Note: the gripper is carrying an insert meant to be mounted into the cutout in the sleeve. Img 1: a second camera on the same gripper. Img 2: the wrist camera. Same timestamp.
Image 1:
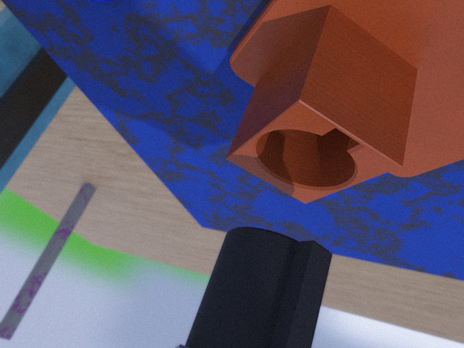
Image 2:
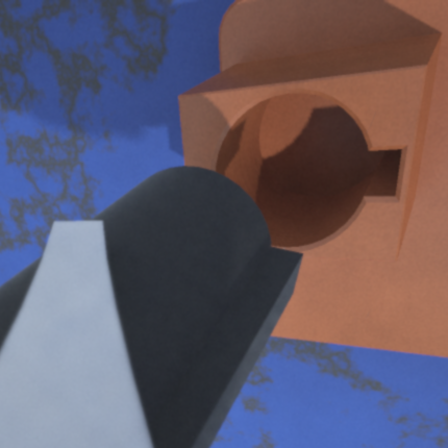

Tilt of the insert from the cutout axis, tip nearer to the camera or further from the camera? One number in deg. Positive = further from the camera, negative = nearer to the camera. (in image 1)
0

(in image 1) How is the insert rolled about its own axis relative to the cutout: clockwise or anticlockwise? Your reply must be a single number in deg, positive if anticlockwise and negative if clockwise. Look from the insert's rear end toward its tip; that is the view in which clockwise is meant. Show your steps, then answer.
Across its tip, its midline runs from (239, 227) to (304, 267)
Matched to the cutout, that would run from (234, 228) to (310, 267)
So it's rolled about 11° clockwise
=> -11

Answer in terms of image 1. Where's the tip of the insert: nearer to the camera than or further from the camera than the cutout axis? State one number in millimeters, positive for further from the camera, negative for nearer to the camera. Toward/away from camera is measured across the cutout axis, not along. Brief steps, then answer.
Image 1: tip at (273, 248), cutout at (302, 162)
Image 2: tip at (192, 247), cutout at (285, 178)
Let g be the gap along the axis, d the offset away from image 1's camera, and s the offset to the right in image 1
s ≈ -1.1 mm
In image 1 it looks 30.8 mm out along the axis: 0.85 g + 0.52 d = 30.8
In image 2 it looks 21.0 mm out along the axis: 0.37 g + 0.85 d + 0.37 s = 21.0
Solving: g = 28.4 mm, d = 12.8 mm
=> 12.8

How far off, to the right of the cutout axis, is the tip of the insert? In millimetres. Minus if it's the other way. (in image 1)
-1.1

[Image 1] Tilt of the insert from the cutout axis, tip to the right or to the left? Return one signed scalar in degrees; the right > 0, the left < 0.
0
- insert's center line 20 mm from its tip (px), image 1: (256, 306)
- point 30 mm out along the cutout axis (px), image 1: (279, 242)
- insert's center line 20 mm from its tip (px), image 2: (151, 291)
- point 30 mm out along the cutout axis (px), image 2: (244, 229)
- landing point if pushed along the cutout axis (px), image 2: (236, 199)
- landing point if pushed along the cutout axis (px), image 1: (294, 179)

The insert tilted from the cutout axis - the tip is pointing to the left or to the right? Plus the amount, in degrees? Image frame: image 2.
0 degrees
